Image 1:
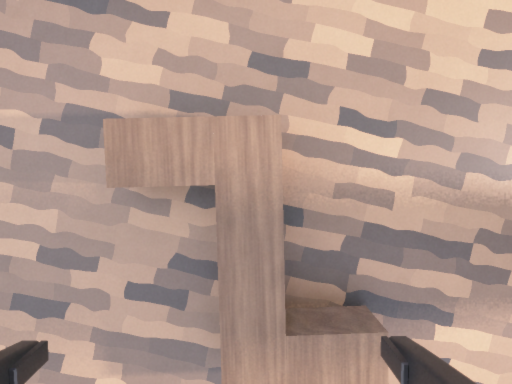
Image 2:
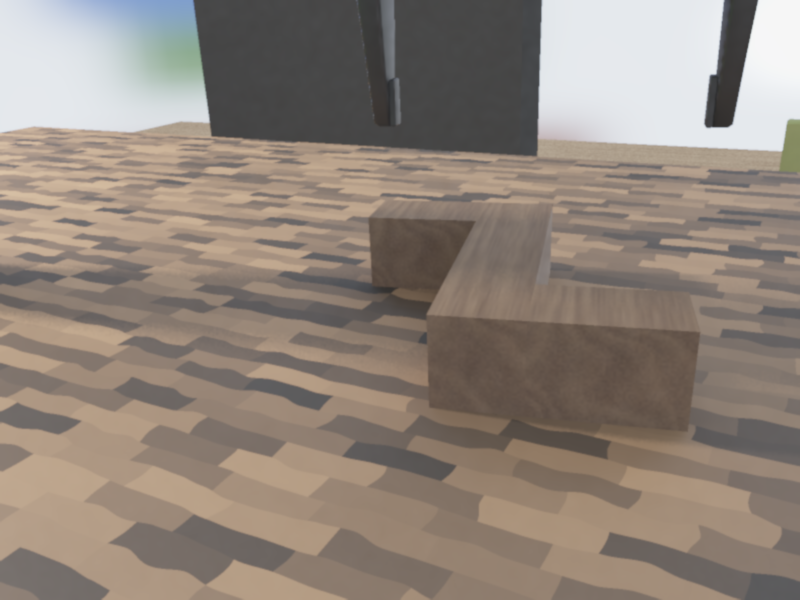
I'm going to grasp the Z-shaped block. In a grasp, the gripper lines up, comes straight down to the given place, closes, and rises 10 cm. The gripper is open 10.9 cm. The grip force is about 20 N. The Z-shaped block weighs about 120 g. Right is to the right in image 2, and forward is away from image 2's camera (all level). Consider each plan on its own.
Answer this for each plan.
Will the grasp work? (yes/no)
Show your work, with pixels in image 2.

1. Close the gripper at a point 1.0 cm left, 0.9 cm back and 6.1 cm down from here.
Open fingertips: (378, 283) and (665, 302)
Their height above the table: 1.2 cm
Way in: clear.
The fingers overlap it by 1.9 cm from their tips.
Width at the pads: 2.9 cm
Once gripped, the pads press on it head-on.
Weight: about 120 g
Center of mass: (501, 288), 0.6 cm horizontally from the middle of where it's gripped
The pads can hold that.
Answer: yes

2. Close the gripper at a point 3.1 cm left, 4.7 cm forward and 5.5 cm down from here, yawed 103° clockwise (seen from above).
Open fingertips: (393, 276) and (496, 206)
Their height above the table: 1.8 cm
Way in: clear.
The fingers overlap it by 1.4 cm from their tips.
Width at the pads: 3.1 cm
Once gripped, the pads press on it about 10° from head-on.
Weight: about 120 g
Center of mass: (501, 288), 5.8 cm horizontally from the middle of where it's gripped
The pads can hold that.
Answer: yes

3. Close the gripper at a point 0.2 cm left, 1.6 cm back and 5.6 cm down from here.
Open fingertips: (398, 276) and (696, 294)
Their height above the table: 1.7 cm
Way in: clear.
The fingers overlap it by 1.4 cm from their tips.
Width at the pads: 2.8 cm
Once gripped, the pads press on it head-on.
Weight: about 120 g
Center of mass: (501, 288), 0.2 cm horizontally from the middle of where it's gripped
The pads can hold that.
Answer: yes

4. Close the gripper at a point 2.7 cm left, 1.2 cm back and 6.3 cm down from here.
Open fingertips: (337, 292) and (621, 311)
Their height above the table: 1.0 cm
Way in: clear.
The fingers overlap it by 2.1 cm from their tips.
Width at the pads: 2.9 cm
Once gripped, the pads press on it head-on.
Weight: about 120 g
Center of mass: (501, 288), 0.1 cm horizontally from the middle of where it's gripped
The pads can hold that.
Answer: yes

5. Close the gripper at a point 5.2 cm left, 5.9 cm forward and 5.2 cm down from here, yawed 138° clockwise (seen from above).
Open fingertips: (293, 244) and (502, 205)
Their height above the table: 2.1 cm
Way in: clear.
The fingers overlap it by 1.1 cm from their tips.
They meet a corner or a slope.
That's too steep for friction to hold.
Answer: no
